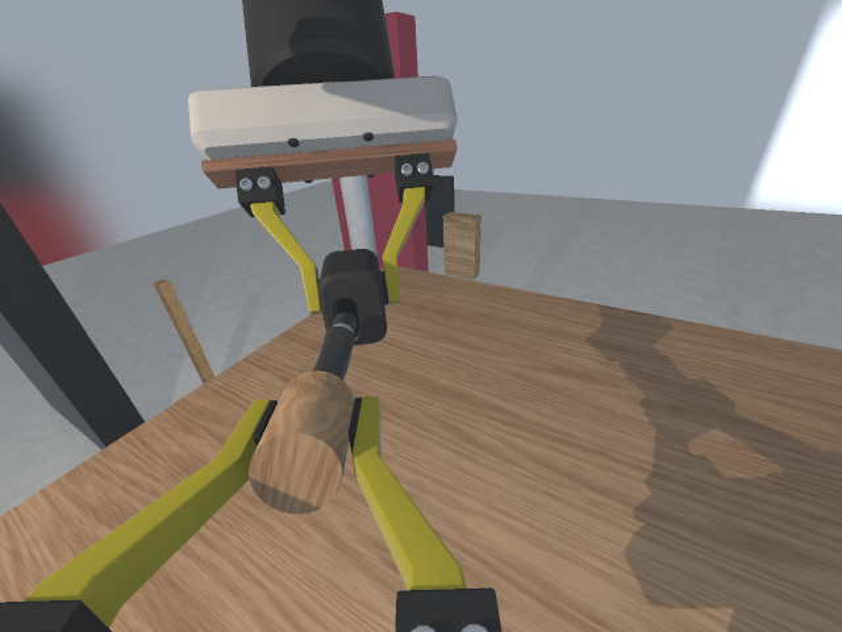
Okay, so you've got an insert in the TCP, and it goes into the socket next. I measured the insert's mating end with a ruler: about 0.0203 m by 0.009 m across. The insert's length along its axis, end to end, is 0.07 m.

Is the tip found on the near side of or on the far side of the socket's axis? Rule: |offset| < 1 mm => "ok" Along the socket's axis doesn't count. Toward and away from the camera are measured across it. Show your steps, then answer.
Tip at [343, 331], socket at [347, 320]
Gap along the axis ≈ 5.9 mm
Pushed straight in, it lands at [343, 325]
Its miss has a component of 5.0 px to the far side
Scale that way ≈ 2.01 px/mm
Offset = 5.0 / 2.01 = 2.5 mm
Final answer: far side

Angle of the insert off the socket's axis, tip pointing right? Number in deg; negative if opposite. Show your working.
Tip at [343, 331]
50 mm back along its center line: [315, 418]
If it were straight, that would be at [339, 414]
The difference has a component of 24.6 px left
At about 3.4 px/mm, that's 24.6 / 3.4 = 7.2 mm
Its rear end leans asin(7.2 / 50) = 8° that way, so its tip points right
Final answer: 8

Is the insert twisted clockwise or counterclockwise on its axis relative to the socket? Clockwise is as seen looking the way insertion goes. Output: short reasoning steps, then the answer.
Across its tip, its midline runs from [333, 329] to [353, 334]
Matched to the socket, that would run from [333, 332] to [353, 331]
So it's rolled about 19° clockwise
Final answer: clockwise

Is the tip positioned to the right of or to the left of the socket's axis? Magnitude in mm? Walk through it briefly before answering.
Tip at [343, 331], socket at [347, 320]
Gap along the axis ≈ 5.9 mm
Pushed straight in, it lands at [343, 325]
Its miss has a component of 3.2 px left
Scale that way ≈ 2.34 px/mm
Offset = 3.2 / 2.34 = 1.4 mm
Final answer: left, 1.4 mm

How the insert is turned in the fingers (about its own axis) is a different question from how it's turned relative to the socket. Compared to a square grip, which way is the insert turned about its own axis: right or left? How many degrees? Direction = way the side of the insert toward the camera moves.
right, 18°

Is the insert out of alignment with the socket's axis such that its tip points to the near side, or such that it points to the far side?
near side

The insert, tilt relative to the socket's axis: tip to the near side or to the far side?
near side

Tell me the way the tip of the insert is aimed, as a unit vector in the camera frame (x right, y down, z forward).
[-0.01, -0.49, 0.87]

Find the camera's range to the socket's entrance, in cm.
16.0 cm

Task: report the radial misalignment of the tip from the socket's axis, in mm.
2.8 mm
